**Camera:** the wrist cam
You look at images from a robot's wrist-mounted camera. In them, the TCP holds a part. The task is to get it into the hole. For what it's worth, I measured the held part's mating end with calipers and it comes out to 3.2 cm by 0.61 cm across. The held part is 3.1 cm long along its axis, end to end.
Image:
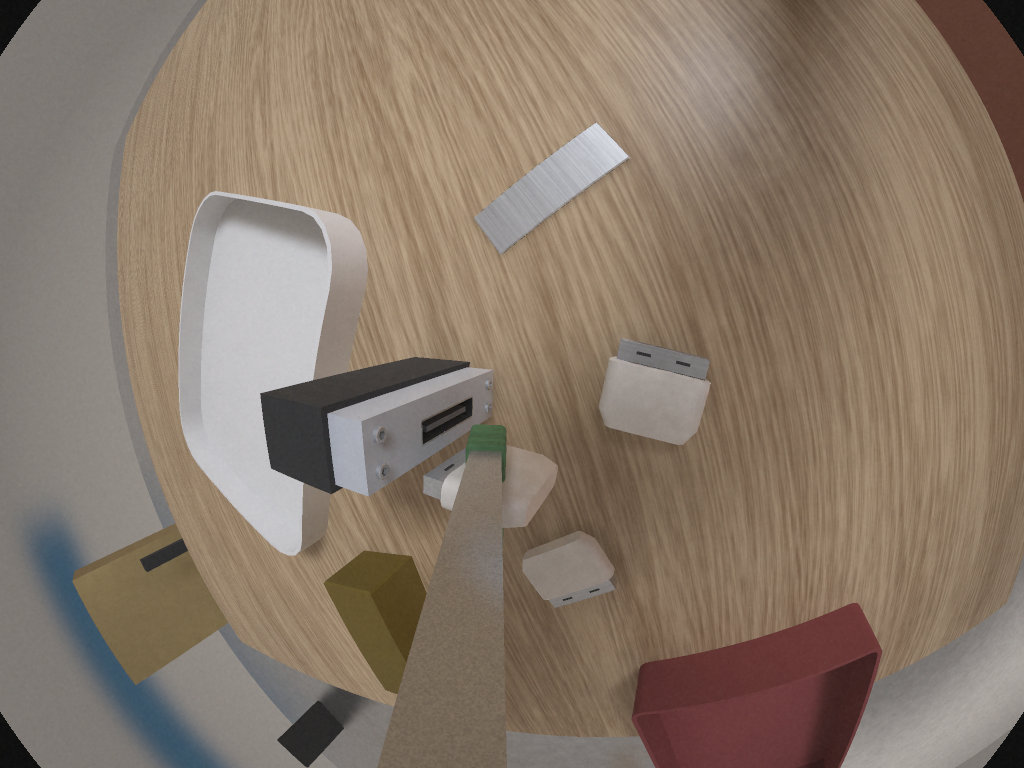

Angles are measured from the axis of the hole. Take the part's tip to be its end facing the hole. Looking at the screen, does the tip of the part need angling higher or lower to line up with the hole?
Lower

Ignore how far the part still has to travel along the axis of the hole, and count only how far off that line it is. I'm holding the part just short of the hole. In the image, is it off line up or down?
down

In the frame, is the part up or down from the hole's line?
It's down from the line in the frame.

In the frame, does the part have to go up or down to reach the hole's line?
It has to go up in the frame.
